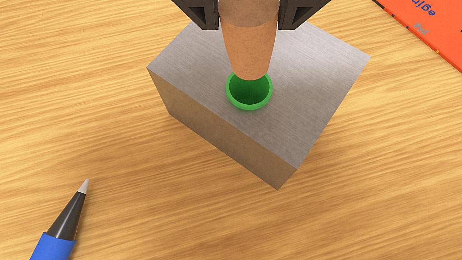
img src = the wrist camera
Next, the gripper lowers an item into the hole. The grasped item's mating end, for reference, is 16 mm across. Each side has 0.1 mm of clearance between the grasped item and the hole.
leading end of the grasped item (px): [250, 65]
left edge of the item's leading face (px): [232, 64]
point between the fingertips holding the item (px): [248, 21]
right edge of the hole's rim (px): [269, 88]
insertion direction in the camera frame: [0.00, 0.36, 0.93]
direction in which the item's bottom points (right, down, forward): [0.08, 0.43, 0.90]
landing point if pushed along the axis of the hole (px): [248, 84]
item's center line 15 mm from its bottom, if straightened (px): [253, 37]
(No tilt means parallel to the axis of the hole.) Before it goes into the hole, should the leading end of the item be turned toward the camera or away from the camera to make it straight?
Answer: away
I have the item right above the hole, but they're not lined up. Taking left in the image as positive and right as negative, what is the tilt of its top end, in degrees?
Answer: 5°
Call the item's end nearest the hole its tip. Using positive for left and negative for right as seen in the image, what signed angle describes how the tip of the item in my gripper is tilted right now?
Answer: -5°
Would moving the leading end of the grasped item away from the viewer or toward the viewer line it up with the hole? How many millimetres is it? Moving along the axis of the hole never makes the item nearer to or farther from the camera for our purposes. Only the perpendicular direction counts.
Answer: 0.8 mm toward
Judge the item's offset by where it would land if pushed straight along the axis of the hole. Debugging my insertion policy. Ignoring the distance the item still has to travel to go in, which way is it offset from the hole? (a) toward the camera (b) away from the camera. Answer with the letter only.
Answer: b
